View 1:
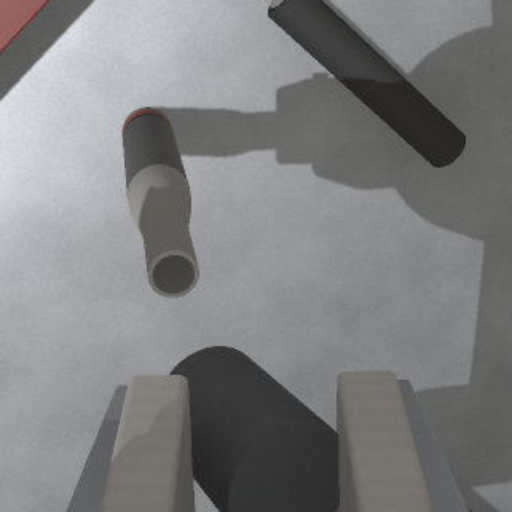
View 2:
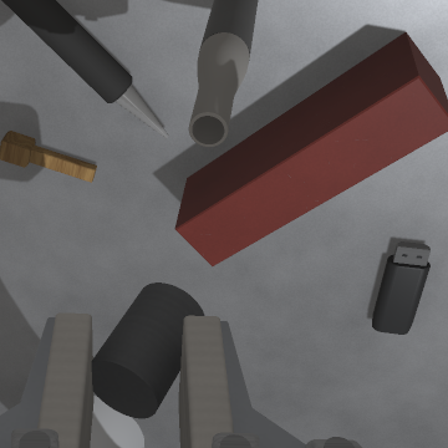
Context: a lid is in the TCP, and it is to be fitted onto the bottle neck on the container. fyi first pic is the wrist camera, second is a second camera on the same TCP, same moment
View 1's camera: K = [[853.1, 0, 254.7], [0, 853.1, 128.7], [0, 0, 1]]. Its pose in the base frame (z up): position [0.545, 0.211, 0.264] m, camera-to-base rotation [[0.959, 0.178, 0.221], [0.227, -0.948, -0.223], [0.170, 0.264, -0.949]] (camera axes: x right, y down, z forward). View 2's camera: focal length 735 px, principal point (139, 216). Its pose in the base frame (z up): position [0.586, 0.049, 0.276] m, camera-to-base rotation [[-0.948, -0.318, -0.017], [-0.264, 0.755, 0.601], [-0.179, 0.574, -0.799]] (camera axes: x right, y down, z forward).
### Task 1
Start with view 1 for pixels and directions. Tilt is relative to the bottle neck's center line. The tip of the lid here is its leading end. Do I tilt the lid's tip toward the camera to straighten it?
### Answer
Yes.
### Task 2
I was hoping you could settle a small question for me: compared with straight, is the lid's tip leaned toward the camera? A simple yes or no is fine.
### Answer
No
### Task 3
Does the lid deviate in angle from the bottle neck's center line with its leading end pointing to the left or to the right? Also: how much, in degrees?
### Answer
18° left
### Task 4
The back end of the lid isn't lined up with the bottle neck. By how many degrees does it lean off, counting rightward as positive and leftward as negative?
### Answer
+18°
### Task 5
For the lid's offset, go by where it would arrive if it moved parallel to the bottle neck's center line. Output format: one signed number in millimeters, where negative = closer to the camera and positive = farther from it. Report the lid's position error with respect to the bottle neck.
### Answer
-9
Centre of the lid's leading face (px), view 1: (209, 400)
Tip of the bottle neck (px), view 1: (173, 274)
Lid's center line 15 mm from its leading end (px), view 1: (261, 455)
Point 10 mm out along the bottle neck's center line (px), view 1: (177, 297)
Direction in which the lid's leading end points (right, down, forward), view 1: [-0.45, -0.14, 0.88]
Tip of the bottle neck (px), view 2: (208, 130)
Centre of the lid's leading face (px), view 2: (172, 309)
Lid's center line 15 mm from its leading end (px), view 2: (138, 363)
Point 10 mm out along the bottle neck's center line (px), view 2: (204, 149)
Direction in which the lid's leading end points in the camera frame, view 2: [0.46, -0.59, 0.67]
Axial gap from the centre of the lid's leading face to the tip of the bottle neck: 59 mm
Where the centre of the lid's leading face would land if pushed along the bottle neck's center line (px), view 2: (204, 161)
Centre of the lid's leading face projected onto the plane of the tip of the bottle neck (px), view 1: (173, 230)
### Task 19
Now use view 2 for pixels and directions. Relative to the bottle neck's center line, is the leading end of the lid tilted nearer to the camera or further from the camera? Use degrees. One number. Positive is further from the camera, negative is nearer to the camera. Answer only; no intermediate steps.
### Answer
-7
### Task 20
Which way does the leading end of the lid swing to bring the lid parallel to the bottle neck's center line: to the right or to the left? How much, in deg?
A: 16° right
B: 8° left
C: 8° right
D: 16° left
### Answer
D
